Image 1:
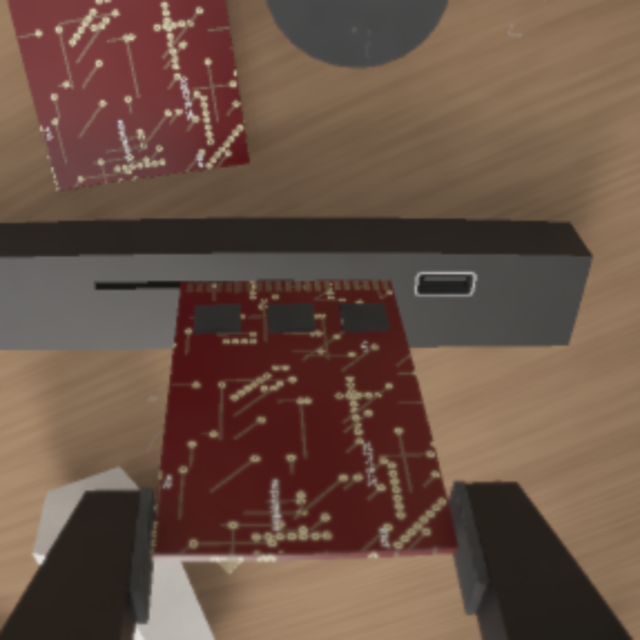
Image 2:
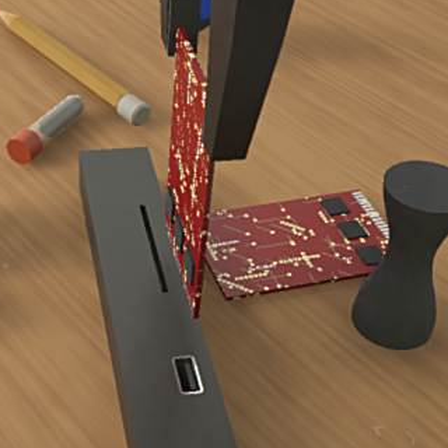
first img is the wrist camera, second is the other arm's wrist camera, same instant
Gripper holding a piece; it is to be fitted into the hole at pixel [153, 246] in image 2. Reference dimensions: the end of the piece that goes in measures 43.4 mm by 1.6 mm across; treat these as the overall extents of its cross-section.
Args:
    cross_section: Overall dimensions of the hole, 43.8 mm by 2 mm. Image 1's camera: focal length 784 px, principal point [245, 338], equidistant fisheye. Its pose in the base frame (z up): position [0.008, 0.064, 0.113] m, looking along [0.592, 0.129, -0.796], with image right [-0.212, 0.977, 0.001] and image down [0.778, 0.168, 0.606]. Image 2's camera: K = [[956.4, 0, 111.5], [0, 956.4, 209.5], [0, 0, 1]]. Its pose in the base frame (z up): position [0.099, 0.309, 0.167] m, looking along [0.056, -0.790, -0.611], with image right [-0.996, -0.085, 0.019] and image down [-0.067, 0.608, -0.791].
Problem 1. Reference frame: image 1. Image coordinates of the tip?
[286, 283]
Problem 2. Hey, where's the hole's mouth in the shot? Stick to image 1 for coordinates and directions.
[193, 284]
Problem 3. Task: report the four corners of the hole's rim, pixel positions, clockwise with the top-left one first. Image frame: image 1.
[94, 282], [294, 280], [294, 287], [95, 289]
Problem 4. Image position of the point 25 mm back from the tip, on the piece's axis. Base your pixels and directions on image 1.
[292, 359]
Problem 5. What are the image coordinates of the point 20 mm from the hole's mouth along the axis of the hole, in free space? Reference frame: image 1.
[188, 340]
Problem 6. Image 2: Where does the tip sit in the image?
[180, 268]
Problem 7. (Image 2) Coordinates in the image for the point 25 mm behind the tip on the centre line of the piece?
[186, 202]
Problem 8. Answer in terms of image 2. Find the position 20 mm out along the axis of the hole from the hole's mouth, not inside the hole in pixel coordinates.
[155, 196]
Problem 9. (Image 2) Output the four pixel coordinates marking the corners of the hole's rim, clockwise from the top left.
[139, 205], [144, 204], [168, 292], [162, 292]
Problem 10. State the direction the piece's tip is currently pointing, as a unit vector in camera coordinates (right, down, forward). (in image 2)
[-0.02, 0.79, 0.61]
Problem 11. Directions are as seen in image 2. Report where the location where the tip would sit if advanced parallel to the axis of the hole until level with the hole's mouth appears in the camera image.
[179, 286]
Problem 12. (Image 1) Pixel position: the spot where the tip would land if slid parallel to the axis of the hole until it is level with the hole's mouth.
[284, 265]
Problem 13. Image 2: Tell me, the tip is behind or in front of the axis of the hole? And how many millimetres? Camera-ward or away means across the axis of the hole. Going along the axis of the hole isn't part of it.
18 mm in front
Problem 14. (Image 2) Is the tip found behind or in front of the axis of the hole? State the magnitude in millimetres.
18 mm in front
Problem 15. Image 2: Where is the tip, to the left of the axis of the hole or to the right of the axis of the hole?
right
